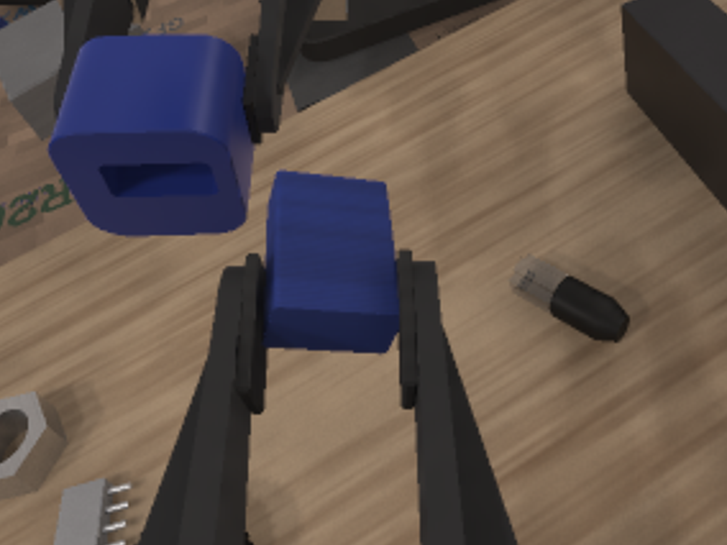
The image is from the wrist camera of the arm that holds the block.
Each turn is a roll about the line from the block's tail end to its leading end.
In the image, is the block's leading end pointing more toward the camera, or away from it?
Away
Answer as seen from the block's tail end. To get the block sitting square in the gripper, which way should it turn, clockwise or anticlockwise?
Anticlockwise
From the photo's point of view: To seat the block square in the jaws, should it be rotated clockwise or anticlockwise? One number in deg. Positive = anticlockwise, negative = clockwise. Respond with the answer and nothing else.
16
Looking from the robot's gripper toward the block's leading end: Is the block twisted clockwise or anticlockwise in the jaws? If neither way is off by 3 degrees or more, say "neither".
Clockwise
